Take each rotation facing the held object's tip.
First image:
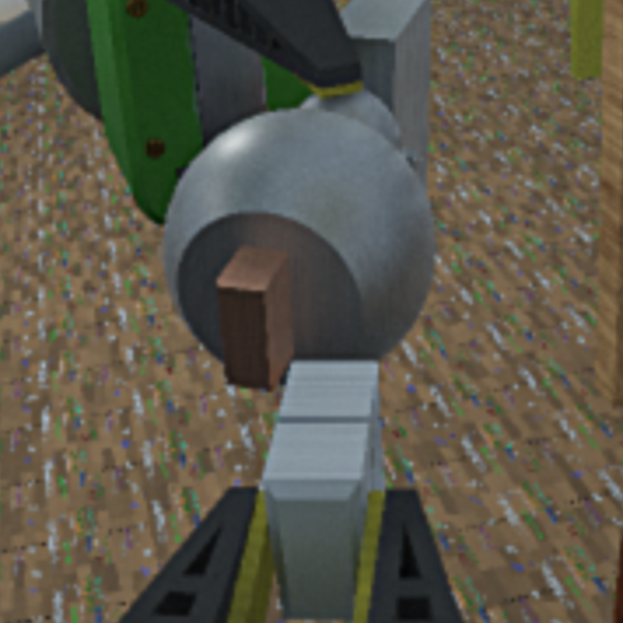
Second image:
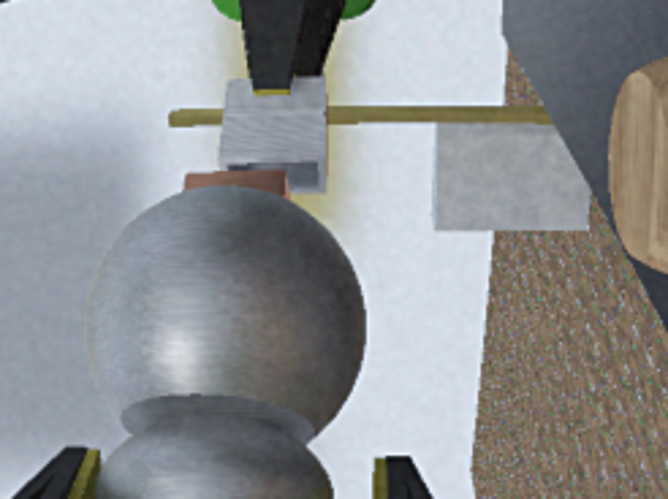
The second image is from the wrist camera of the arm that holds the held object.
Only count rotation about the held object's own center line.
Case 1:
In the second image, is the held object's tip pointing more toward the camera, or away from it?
away
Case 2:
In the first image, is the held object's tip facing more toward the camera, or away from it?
toward
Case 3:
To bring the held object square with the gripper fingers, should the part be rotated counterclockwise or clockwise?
counterclockwise
